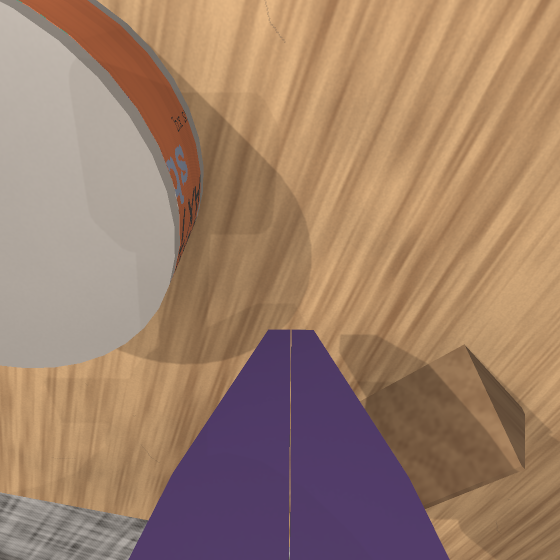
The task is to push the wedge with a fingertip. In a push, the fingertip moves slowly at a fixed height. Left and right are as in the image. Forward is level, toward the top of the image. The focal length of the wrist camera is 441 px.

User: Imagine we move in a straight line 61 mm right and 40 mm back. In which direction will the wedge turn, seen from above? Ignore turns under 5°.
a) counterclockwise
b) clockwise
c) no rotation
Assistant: b

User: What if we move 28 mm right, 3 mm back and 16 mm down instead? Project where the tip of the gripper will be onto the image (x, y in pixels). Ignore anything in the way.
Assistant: (384, 311)
